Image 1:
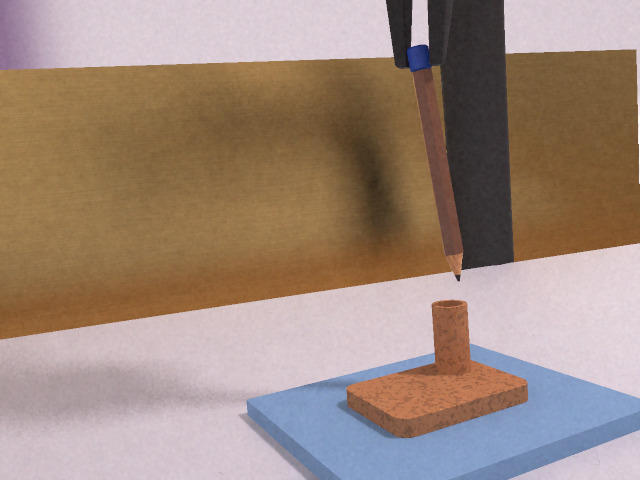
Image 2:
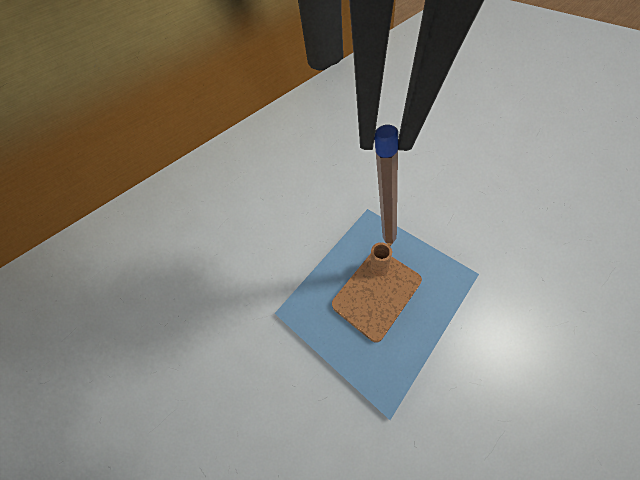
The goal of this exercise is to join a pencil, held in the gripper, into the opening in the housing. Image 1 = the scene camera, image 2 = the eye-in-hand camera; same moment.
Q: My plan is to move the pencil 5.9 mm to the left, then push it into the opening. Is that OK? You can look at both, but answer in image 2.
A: No. Tilt the pencil's tail end 6° to the right and 3° further from the camera, pivoting on its bottom. Then make that move, and slide it straight in.
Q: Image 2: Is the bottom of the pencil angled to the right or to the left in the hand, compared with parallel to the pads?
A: right
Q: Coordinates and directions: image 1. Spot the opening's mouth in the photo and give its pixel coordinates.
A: [449, 303]
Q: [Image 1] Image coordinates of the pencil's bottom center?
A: [458, 281]
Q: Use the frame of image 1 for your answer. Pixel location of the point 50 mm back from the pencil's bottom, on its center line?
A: [441, 184]
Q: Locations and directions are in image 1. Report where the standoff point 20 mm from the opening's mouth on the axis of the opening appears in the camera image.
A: [446, 265]
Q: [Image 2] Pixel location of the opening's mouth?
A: [381, 251]
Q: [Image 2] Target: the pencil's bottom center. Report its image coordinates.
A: [389, 245]
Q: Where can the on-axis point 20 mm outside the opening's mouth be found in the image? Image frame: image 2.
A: [383, 240]
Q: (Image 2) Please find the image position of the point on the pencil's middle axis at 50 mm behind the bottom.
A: [388, 213]
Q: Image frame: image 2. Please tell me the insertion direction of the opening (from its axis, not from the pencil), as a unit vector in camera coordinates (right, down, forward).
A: [0.10, 0.51, 0.86]
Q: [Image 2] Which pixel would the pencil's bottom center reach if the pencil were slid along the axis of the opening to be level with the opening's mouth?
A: [388, 252]
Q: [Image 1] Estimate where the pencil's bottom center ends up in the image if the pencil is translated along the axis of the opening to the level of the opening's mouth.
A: [460, 304]
